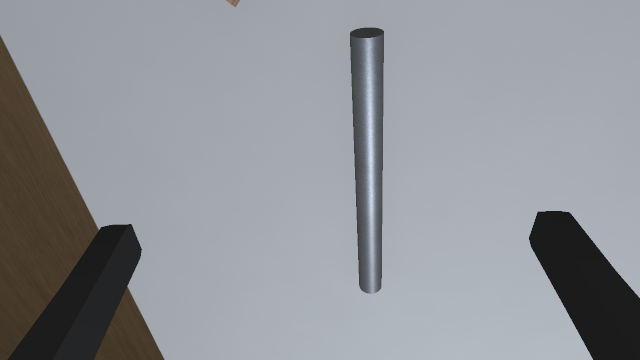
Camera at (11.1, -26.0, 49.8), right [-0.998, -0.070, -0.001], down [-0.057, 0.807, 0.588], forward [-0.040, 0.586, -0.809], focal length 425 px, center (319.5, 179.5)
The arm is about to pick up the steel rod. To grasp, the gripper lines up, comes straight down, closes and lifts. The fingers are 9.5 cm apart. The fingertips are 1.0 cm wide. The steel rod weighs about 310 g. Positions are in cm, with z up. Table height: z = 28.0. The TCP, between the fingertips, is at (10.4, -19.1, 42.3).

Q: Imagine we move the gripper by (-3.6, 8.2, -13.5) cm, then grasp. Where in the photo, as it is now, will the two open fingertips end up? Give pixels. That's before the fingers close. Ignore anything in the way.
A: (297, 183) and (453, 178)

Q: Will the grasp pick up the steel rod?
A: Yes.

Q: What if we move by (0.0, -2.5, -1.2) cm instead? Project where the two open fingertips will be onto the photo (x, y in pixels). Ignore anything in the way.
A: (134, 122) and (553, 107)

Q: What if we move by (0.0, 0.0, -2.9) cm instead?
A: (170, 170) and (493, 159)

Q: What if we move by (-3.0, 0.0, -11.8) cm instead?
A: (290, 65) and (493, 57)
